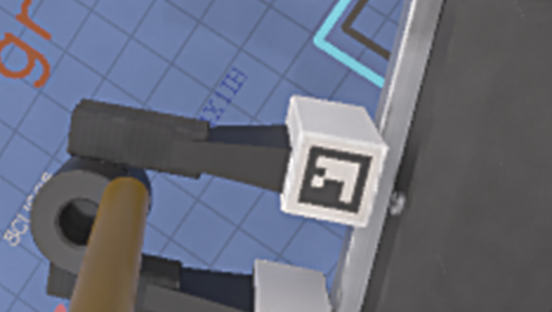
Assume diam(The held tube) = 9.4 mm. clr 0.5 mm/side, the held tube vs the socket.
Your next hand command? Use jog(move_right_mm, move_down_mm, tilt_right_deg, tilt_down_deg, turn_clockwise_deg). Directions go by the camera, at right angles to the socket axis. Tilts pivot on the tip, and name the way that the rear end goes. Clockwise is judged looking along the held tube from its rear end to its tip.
jog(-11.0, 8.9, -6, -1, 0)
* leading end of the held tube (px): [125, 199]
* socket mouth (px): [81, 224]
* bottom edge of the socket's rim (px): [81, 247]
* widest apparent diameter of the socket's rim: 49 px
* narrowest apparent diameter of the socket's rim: 45 px
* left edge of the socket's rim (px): [57, 222]
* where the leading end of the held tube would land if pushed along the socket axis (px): [133, 188]
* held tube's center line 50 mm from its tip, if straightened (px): [65, 296]
